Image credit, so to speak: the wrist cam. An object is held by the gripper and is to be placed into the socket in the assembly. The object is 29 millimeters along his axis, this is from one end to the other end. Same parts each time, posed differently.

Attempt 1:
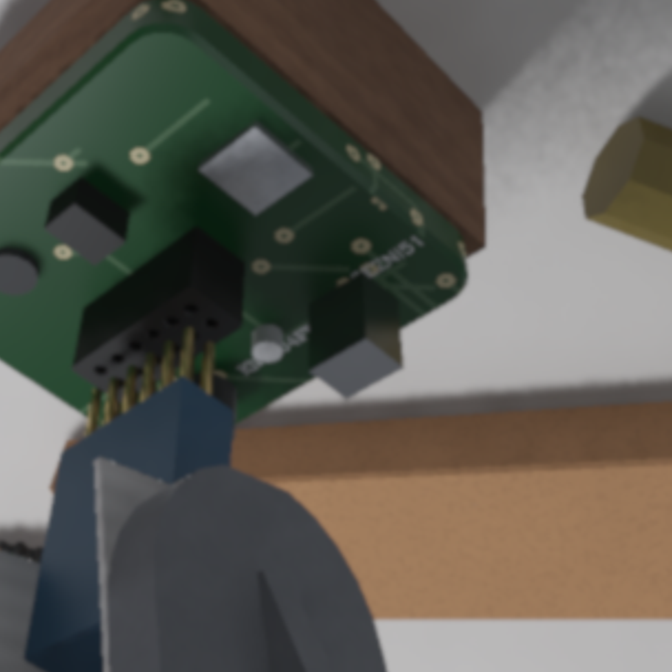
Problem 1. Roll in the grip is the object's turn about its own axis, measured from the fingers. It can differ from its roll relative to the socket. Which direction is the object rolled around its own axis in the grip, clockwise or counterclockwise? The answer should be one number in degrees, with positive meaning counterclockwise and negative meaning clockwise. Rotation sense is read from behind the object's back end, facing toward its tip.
0
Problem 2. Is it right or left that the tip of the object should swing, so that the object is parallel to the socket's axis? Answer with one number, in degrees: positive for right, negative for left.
0
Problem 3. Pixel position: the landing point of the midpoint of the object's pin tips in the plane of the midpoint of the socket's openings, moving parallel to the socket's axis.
(154, 348)
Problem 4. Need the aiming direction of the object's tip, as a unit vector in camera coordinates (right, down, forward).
[0.15, -0.68, 0.71]
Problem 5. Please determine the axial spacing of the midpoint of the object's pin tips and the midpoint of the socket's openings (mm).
2.7 mm

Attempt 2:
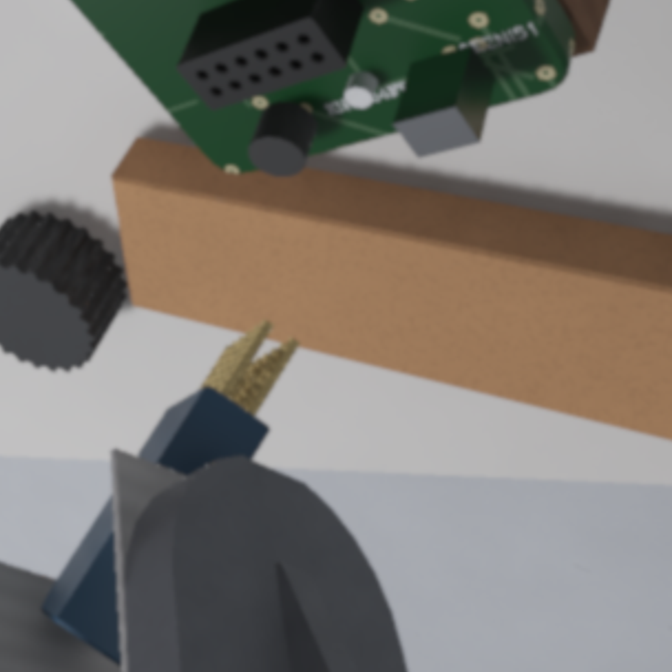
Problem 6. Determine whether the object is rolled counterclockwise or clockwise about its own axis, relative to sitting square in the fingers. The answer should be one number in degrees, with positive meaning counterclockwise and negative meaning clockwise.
20
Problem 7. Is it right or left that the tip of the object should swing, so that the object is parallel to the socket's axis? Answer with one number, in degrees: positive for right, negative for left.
-13
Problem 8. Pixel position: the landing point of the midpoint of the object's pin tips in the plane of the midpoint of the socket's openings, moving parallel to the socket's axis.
(346, 85)
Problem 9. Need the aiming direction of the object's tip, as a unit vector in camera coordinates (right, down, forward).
[0.56, -0.80, 0.24]
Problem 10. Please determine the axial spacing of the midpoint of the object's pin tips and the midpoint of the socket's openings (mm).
32.0 mm

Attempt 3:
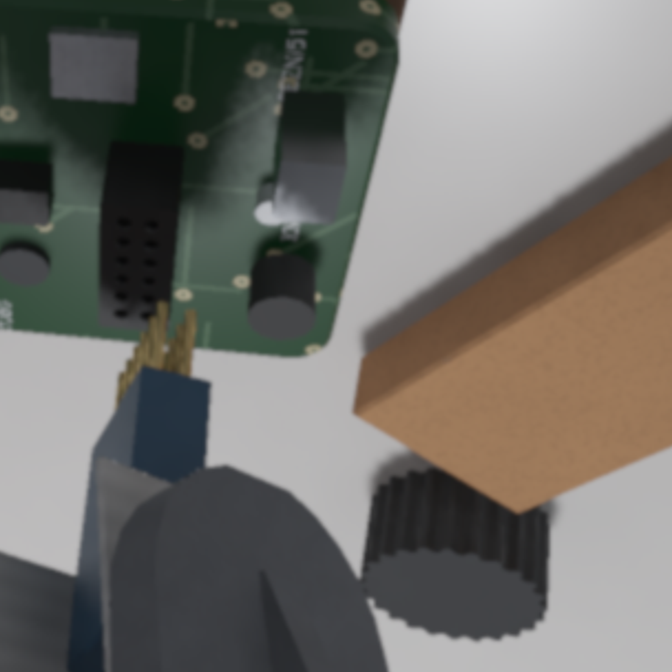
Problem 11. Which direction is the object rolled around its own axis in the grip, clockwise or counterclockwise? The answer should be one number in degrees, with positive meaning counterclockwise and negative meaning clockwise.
26
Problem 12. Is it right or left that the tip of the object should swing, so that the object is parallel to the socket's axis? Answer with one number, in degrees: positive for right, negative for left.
1
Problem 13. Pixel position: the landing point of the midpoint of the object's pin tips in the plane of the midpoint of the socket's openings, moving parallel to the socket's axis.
(160, 299)
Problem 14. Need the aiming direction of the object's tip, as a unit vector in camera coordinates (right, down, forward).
[0.13, -0.81, 0.58]
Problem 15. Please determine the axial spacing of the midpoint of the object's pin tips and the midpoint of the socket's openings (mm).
5.5 mm

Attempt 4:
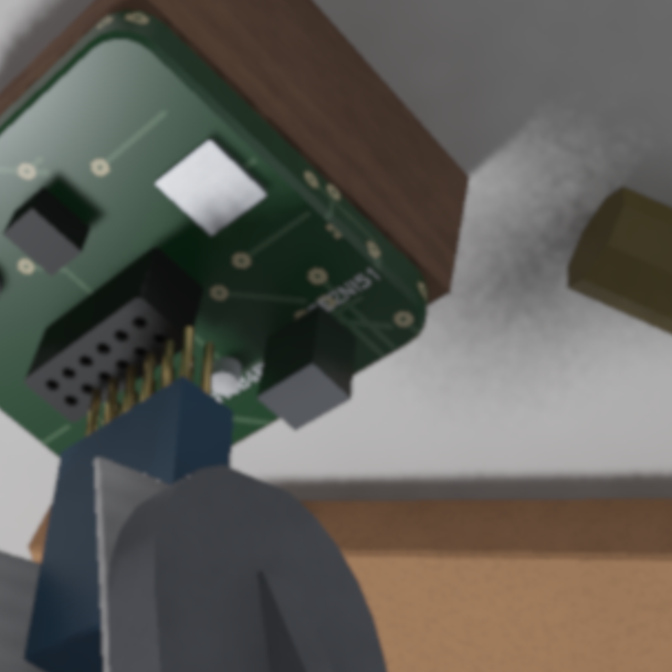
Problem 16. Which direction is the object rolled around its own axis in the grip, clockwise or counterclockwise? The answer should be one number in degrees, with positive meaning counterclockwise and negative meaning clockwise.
0
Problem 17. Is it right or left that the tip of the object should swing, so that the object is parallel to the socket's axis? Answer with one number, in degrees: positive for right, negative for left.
7
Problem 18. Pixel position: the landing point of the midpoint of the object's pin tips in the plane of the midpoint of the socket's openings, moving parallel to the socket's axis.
(152, 365)
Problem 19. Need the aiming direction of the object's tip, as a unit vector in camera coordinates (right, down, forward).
[0.15, -0.68, 0.71]
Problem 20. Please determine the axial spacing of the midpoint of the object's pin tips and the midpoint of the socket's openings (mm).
0.6 mm

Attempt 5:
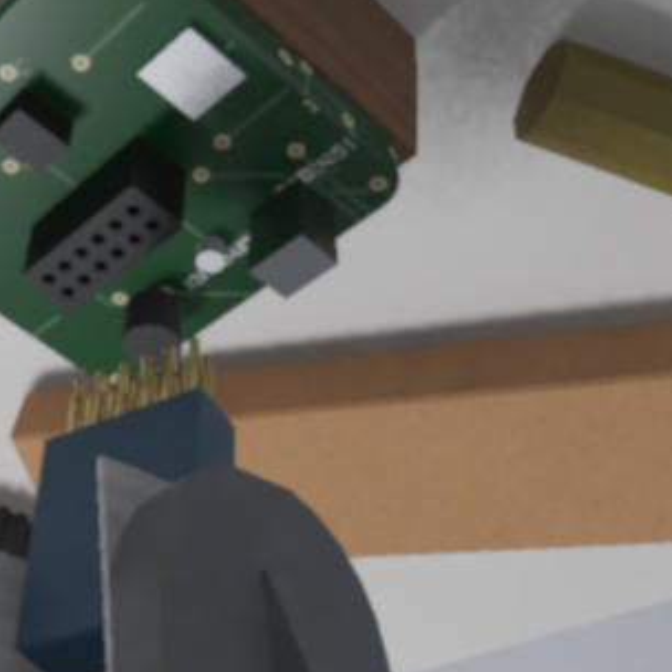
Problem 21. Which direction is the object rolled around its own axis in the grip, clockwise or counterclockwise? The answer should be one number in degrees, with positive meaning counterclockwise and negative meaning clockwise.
-16
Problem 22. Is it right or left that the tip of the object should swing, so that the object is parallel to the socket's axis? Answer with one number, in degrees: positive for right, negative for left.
1
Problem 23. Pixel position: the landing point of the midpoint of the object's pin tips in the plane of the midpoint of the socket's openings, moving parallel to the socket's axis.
(149, 291)
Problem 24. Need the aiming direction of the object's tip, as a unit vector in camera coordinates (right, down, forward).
[0.11, -0.68, 0.72]
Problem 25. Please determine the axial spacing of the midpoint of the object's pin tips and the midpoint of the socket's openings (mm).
11.0 mm

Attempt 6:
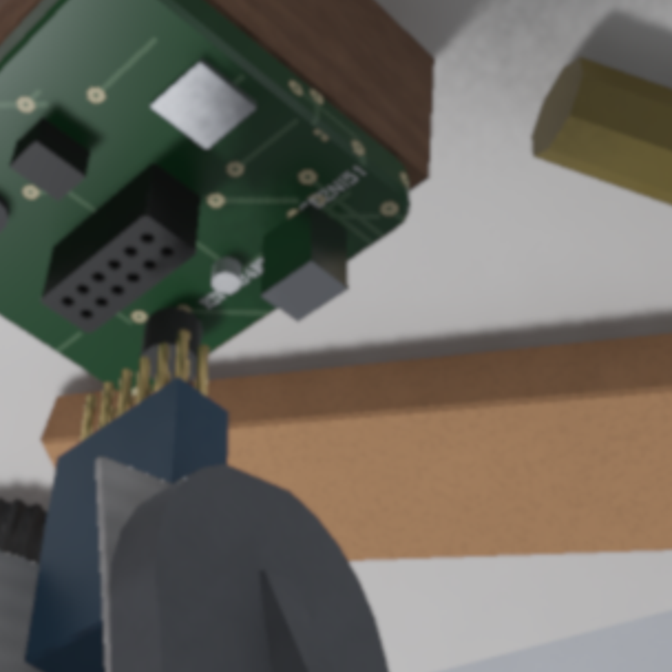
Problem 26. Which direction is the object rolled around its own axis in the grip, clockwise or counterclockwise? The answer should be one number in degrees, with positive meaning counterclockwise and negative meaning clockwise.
0
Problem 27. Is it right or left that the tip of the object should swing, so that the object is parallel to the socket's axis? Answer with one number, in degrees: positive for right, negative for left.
1
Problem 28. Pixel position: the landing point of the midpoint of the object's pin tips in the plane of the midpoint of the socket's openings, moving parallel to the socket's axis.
(157, 284)
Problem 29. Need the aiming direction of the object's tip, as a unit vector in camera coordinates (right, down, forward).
[0.13, -0.66, 0.74]
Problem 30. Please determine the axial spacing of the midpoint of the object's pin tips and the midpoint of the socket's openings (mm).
12.2 mm
